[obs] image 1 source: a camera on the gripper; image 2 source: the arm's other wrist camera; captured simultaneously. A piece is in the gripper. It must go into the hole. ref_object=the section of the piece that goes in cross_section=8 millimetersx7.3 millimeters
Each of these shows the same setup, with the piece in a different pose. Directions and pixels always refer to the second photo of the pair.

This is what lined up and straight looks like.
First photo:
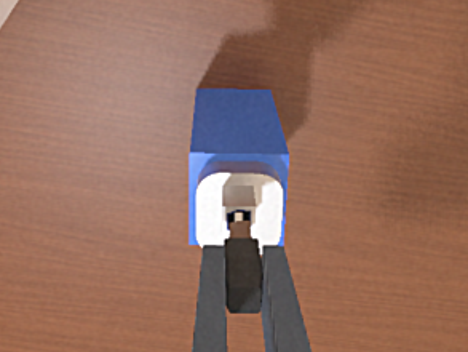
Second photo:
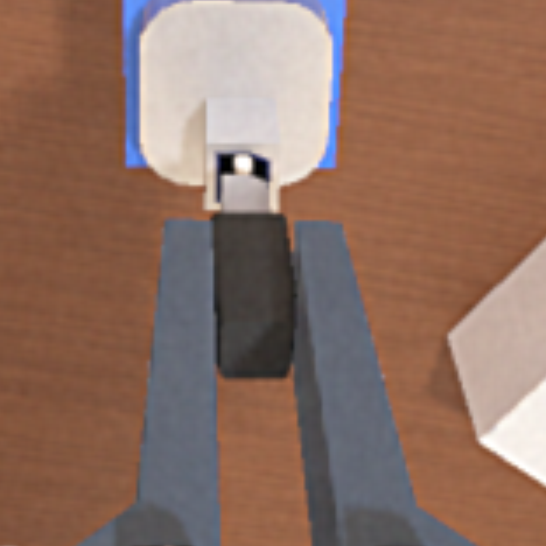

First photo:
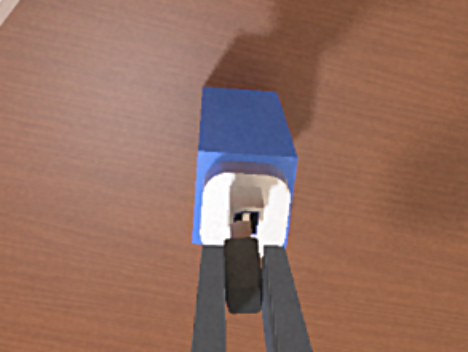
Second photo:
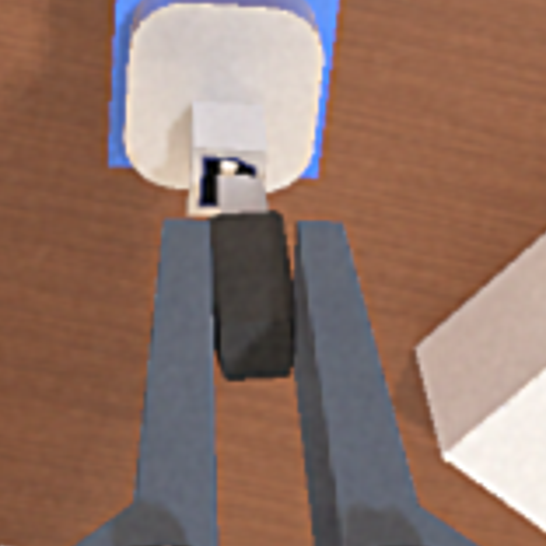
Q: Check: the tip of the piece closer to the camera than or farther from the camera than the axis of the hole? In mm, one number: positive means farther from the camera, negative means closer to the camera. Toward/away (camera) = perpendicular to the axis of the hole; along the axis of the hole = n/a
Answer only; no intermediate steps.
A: -0.2

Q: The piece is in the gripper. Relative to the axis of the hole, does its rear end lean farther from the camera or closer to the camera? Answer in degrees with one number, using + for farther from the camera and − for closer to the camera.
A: 0.1

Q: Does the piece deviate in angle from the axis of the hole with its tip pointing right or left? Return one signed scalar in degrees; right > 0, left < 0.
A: -0.8

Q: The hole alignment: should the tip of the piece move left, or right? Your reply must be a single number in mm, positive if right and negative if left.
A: -2.2
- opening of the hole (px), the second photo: (227, 183)
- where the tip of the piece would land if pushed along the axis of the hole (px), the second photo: (240, 181)
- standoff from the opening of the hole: 4.2 mm

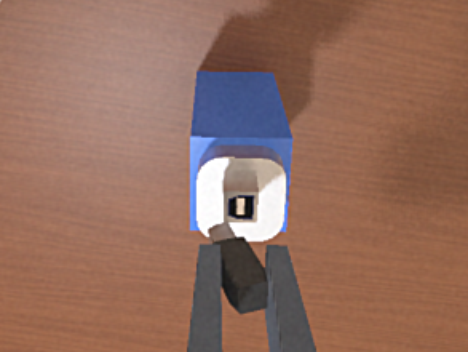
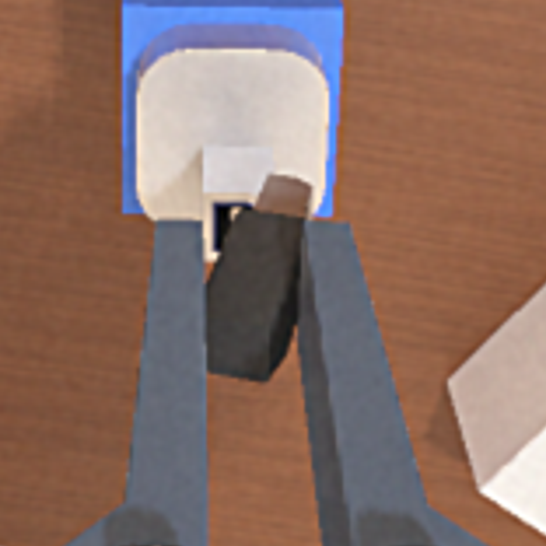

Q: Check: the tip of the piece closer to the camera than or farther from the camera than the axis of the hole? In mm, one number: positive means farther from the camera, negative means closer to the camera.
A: -7.1

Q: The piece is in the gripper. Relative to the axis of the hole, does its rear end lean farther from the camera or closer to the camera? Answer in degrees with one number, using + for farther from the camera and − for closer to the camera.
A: 1.2

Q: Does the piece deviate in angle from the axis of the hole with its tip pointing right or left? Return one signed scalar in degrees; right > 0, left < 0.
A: 16.8

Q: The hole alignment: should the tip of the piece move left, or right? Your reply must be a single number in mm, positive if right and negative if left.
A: -8.8
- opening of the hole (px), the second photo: (239, 227)
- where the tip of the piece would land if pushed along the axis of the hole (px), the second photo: (289, 184)
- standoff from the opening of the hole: 3.6 mm

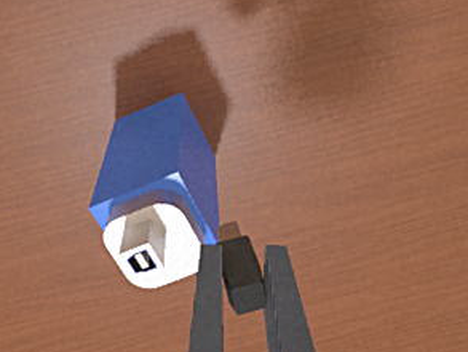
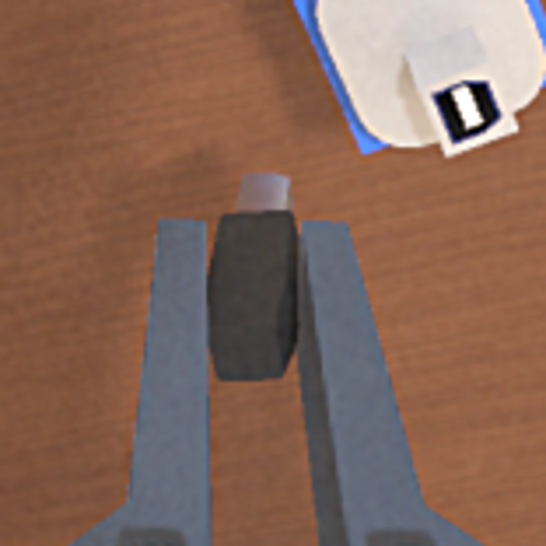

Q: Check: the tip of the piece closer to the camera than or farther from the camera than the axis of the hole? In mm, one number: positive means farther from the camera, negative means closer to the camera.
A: 6.1

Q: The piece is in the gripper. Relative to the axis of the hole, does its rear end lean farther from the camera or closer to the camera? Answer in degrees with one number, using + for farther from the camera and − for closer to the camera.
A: 4.4

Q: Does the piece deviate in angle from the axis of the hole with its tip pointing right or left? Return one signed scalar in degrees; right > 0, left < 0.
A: 8.1

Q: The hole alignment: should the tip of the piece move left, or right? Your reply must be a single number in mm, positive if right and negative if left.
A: 33.4
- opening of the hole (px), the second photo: (468, 109)
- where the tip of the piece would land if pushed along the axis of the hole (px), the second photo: (268, 186)
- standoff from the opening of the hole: 2.1 mm

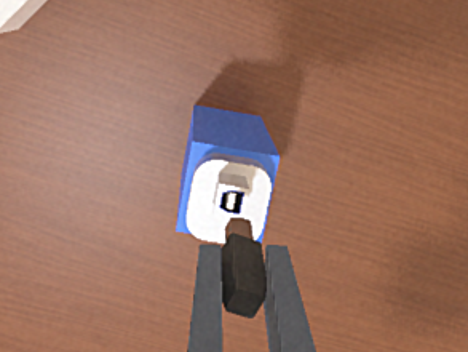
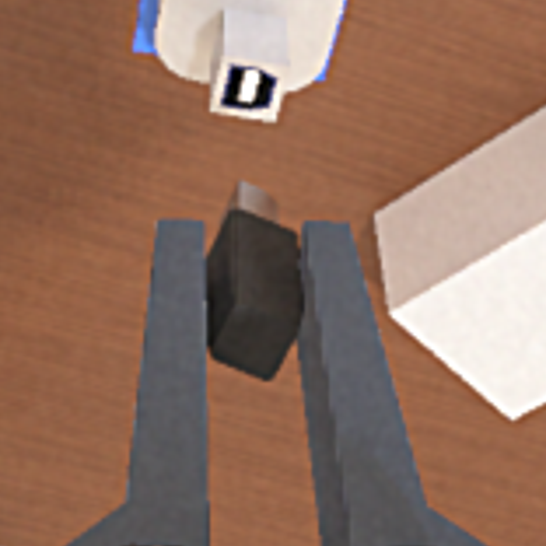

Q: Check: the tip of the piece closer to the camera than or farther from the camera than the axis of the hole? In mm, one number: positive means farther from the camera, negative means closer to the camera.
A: 2.5

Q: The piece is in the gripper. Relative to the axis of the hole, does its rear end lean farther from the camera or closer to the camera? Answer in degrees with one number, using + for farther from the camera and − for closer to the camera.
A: -14.4

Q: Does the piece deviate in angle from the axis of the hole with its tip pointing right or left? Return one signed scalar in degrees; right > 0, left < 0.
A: -0.4

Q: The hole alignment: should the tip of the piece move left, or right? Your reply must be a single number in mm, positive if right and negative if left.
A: 0.4
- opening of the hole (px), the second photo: (249, 89)
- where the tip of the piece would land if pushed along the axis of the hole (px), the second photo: (247, 100)
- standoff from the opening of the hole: 27.4 mm
